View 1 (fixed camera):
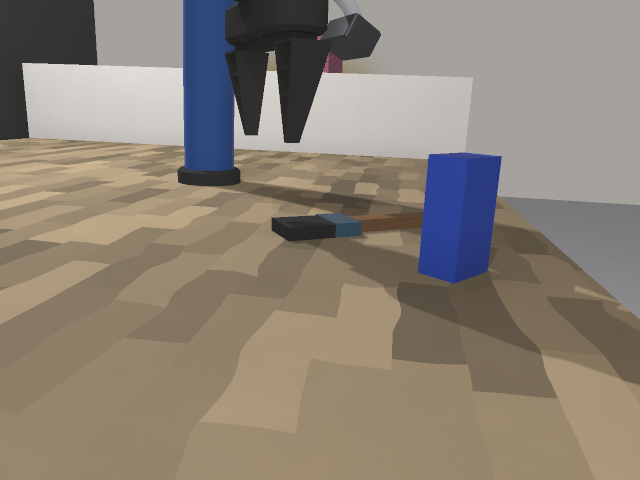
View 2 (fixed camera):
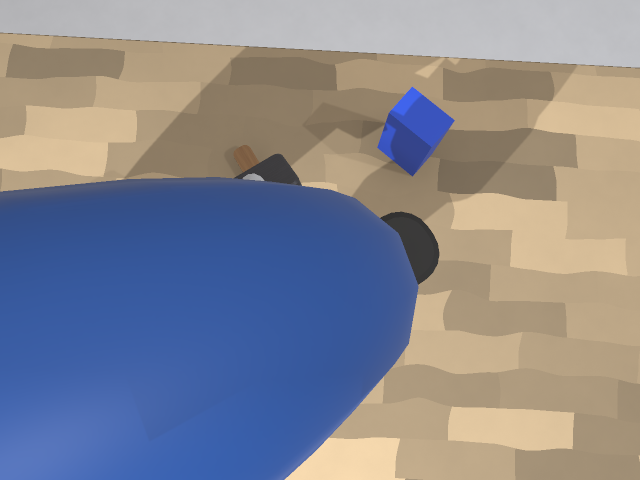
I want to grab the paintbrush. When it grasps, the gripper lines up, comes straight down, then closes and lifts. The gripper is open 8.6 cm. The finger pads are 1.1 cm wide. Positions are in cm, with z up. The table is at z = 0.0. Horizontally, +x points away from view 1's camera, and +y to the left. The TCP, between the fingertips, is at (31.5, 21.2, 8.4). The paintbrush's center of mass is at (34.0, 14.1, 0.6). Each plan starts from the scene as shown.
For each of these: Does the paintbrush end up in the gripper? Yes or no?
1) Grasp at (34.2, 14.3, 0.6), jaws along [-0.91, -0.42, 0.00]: Yes
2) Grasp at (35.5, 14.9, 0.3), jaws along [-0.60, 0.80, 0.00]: No
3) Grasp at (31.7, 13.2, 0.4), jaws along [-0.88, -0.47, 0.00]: No
